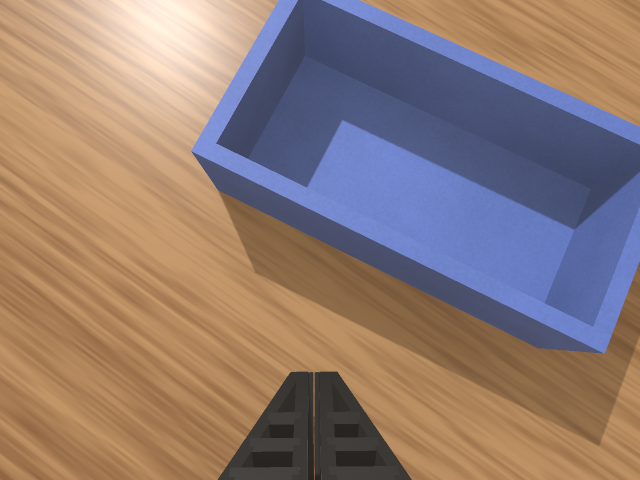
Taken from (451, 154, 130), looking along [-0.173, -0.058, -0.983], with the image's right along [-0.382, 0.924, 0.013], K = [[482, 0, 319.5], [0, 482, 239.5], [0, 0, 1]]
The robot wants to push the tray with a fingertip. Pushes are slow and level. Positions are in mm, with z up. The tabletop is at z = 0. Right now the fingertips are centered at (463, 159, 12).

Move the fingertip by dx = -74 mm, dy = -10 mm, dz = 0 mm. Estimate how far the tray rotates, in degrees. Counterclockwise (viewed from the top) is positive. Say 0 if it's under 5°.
-34
